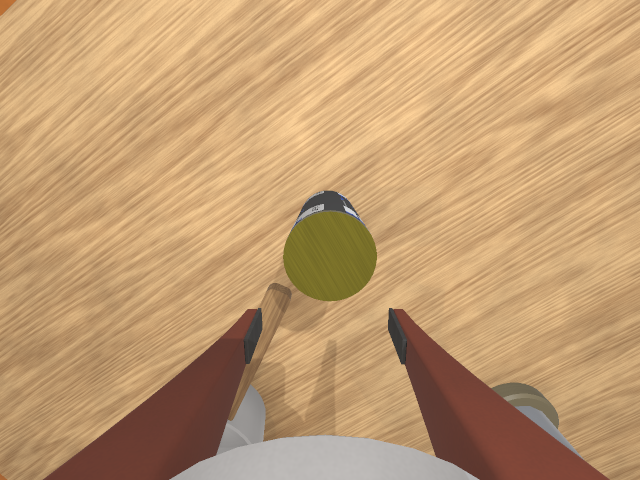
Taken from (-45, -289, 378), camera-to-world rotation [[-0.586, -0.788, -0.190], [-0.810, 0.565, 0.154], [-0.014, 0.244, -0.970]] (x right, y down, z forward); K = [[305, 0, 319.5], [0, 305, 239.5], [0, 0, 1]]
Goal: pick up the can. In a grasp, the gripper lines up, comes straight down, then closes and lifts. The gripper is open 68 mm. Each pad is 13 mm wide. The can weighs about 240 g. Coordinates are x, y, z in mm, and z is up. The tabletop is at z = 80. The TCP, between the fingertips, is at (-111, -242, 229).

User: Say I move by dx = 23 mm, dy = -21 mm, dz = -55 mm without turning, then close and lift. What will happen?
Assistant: It's held firmly, and lifts cleanly.

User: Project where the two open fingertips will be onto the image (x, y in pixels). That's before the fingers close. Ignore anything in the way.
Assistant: (280, 238) and (379, 237)

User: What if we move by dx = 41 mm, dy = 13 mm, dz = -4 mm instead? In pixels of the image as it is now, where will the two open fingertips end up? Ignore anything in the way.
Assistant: (196, 271) and (323, 270)

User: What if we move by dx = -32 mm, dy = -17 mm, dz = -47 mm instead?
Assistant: (323, 306) and (420, 306)
